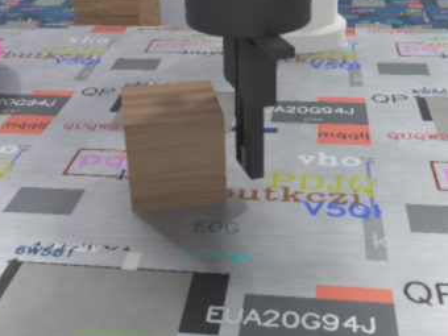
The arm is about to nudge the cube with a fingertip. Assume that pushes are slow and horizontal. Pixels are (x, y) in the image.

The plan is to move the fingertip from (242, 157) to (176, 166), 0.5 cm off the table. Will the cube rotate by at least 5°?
Yes
